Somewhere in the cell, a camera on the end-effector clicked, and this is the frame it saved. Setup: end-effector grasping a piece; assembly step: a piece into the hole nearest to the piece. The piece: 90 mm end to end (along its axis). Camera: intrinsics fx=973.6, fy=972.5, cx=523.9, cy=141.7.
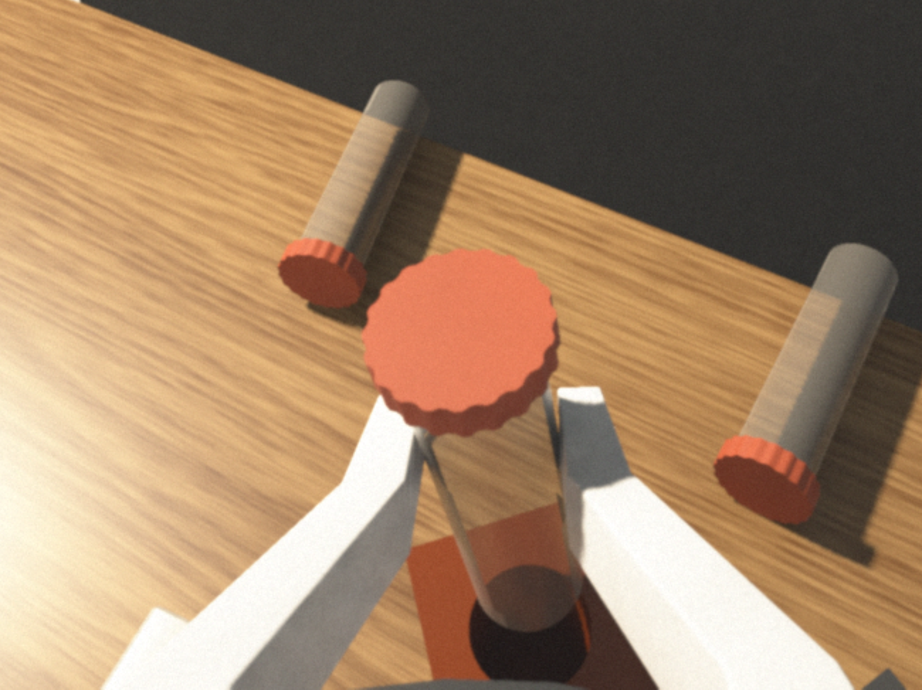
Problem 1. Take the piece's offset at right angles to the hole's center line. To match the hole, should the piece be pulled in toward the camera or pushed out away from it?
Pulled in
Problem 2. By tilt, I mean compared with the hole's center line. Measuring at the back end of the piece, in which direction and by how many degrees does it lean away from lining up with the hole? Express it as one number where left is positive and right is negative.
+6.0°
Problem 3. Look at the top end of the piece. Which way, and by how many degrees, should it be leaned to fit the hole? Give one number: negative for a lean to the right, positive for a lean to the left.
-6.0°
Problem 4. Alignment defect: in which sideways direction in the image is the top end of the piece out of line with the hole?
Left
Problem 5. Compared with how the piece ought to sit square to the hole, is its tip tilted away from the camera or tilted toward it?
Toward it
